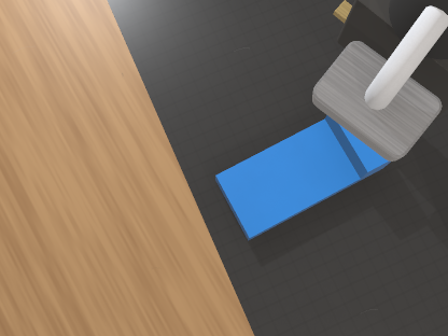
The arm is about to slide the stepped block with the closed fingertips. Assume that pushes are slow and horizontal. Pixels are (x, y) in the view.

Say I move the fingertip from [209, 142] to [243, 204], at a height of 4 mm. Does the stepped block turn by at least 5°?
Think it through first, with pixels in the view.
In the view, it goes mostly down.
The center of mass is at [313, 164].
The push's line passes left of the center of mass.
Pushing down, left of the center of mass, turns it counterclockwise.
Answer: Yes
